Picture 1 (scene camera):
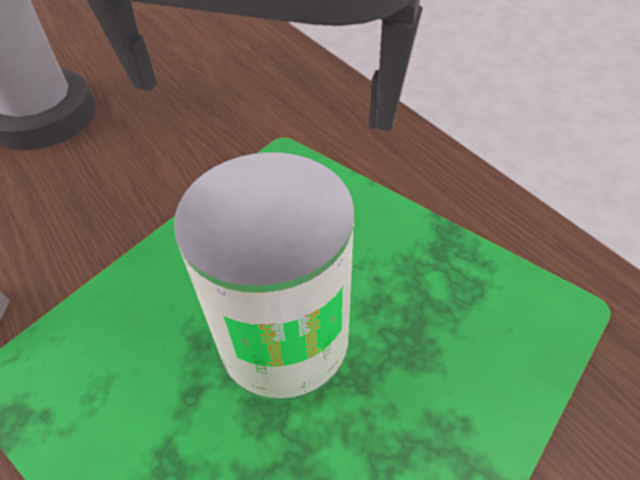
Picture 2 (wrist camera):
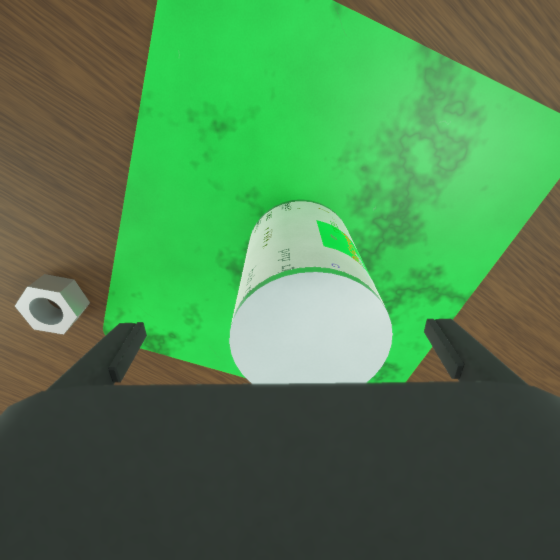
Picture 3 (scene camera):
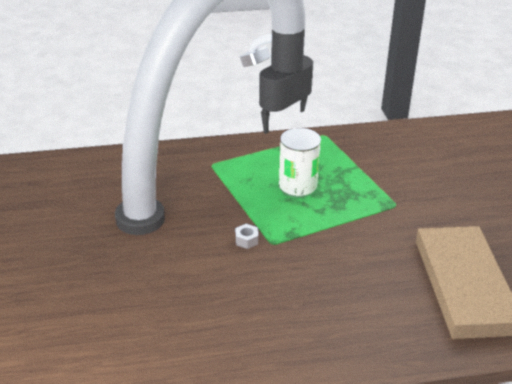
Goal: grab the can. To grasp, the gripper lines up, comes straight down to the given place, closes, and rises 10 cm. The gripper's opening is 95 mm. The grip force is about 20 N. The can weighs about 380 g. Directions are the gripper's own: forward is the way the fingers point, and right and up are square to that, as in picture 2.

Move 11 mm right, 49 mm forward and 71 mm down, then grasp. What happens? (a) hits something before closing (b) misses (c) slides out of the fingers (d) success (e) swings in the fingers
c

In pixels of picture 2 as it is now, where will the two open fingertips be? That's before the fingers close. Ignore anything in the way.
(221, 377) and (389, 375)

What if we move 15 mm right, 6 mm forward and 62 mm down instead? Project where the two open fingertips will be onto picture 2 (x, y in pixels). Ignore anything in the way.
(213, 434) and (428, 432)

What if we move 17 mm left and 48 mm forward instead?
(145, 267) and (349, 264)
